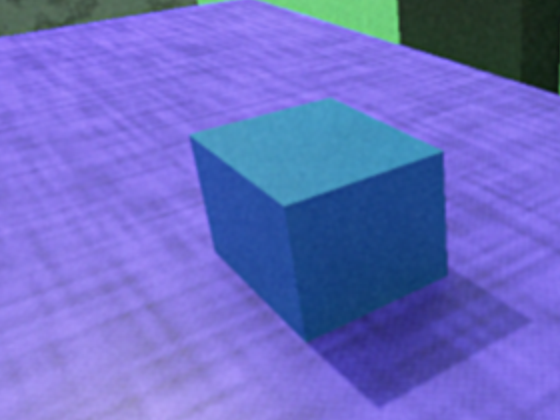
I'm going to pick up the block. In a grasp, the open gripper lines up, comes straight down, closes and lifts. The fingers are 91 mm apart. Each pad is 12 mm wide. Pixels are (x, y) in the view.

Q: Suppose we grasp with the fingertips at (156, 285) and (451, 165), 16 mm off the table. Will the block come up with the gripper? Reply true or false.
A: true
